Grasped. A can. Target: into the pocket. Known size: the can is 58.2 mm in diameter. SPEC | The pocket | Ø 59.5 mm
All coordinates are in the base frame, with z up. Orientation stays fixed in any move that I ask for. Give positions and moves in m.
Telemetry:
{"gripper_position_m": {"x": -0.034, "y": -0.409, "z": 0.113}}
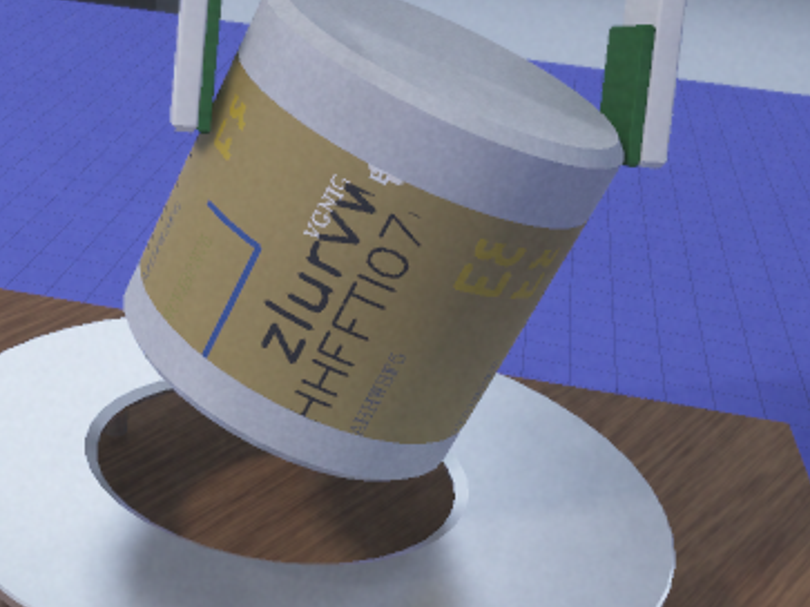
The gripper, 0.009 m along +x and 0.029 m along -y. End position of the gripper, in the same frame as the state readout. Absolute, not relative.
{"x": -0.025, "y": -0.438, "z": 0.113}
